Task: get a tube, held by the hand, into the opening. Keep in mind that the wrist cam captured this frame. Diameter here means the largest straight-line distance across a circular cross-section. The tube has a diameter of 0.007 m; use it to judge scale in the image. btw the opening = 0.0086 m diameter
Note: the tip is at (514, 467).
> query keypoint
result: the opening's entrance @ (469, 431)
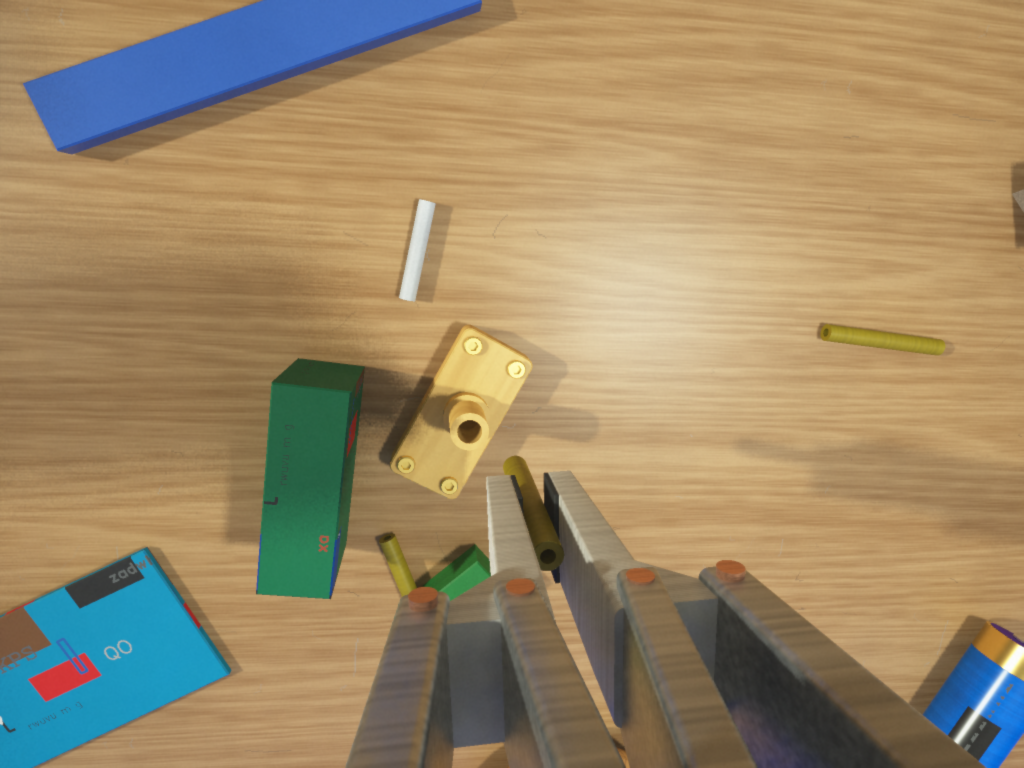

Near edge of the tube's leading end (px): (512, 456)
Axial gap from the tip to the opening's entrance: 39 mm
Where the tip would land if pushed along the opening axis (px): (500, 428)
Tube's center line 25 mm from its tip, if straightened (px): (527, 501)
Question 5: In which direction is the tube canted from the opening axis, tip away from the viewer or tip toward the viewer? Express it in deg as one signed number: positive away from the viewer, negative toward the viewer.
-0.3
